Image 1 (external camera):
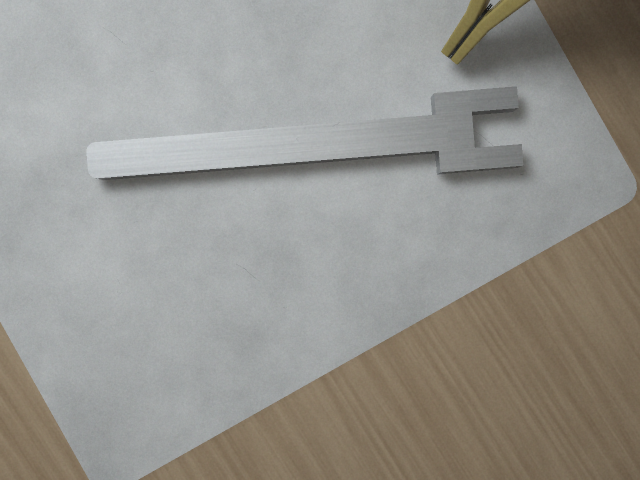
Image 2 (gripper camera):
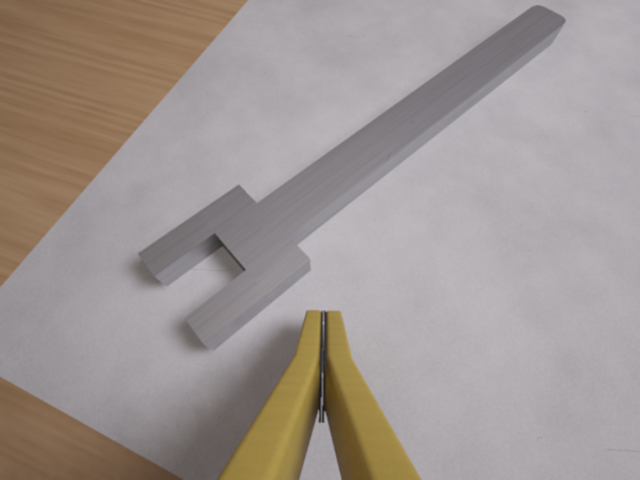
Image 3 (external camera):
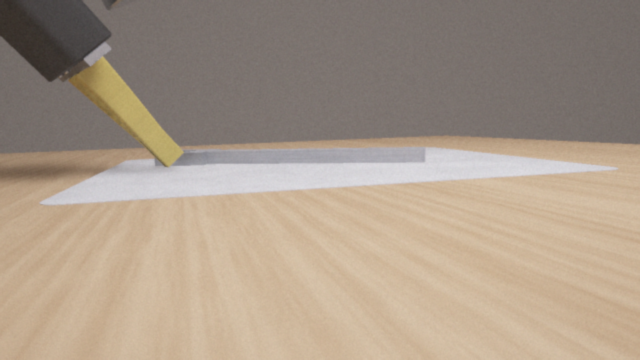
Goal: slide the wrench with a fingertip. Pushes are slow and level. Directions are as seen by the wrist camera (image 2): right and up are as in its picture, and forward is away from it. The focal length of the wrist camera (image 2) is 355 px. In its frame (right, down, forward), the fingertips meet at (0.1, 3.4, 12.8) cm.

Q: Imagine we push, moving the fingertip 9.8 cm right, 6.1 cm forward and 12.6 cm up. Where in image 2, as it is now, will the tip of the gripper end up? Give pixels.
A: (506, 68)

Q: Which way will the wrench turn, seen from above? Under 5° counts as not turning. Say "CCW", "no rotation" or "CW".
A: no rotation
